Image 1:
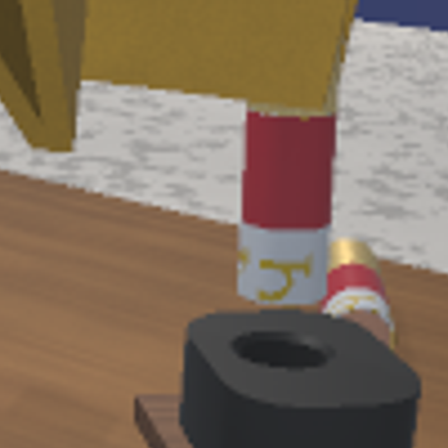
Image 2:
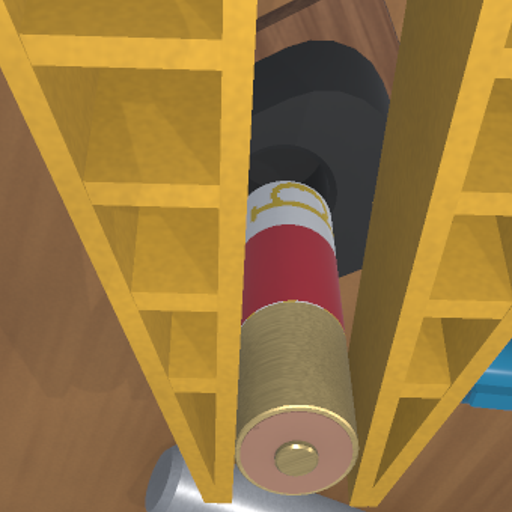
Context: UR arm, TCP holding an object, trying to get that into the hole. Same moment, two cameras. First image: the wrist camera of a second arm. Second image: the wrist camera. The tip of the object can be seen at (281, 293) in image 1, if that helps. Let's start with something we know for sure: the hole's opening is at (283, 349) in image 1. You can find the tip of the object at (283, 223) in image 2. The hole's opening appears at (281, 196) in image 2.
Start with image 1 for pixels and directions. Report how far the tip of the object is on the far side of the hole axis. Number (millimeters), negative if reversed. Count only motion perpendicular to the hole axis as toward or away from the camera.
0.1

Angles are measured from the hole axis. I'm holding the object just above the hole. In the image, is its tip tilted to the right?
Yes

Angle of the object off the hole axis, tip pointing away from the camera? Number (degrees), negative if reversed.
0

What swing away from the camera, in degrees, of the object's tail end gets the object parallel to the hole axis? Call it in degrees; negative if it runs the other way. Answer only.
0
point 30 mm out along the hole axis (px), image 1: (300, 169)
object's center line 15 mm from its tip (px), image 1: (286, 203)
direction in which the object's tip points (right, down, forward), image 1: [-0.04, 0.98, 0.21]
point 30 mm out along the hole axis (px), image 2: (287, 314)
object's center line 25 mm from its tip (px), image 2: (289, 323)
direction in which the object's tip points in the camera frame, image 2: [0.01, -0.73, 0.69]
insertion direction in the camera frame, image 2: [0.01, -0.75, 0.66]
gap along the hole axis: 9.4 mm
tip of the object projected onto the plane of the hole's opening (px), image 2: (282, 190)
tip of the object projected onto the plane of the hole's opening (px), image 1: (276, 348)

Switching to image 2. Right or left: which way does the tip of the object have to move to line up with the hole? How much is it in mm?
0.1 mm left

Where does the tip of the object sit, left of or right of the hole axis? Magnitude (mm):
0.1 mm right
